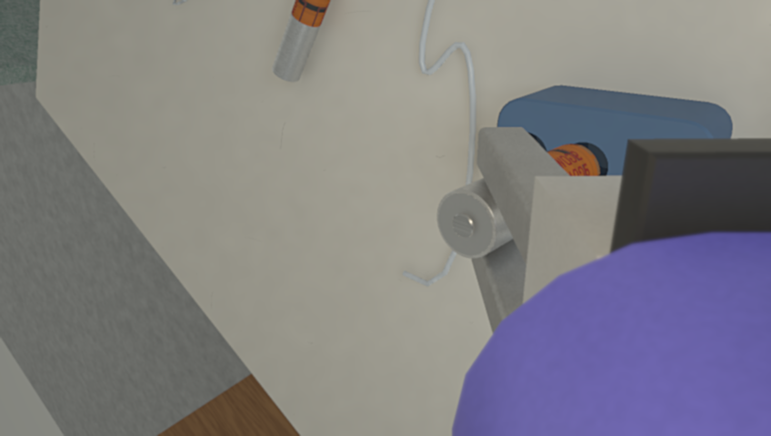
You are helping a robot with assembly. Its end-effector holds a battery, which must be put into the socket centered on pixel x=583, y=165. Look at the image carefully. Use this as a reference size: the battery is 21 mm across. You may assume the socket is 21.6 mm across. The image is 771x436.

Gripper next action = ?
Tilt the battery's tail end 6° right, pivoting on its leading end. Move the battery 8.3 mm left and 9.4 mm down in the image. Then slide it straight in.

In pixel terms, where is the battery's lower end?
(572, 171)

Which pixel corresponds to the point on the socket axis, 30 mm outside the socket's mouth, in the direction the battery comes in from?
(558, 183)

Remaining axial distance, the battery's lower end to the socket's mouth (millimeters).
40.1 mm

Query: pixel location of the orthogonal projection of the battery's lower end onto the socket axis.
(548, 189)

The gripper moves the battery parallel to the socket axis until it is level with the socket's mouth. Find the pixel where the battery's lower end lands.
(605, 148)
